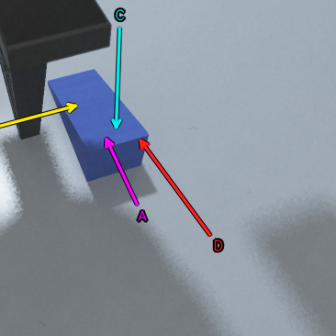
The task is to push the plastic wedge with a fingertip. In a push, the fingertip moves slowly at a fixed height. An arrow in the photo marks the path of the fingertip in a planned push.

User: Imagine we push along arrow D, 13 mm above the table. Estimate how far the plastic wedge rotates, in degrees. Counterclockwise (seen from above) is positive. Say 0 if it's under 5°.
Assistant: 7
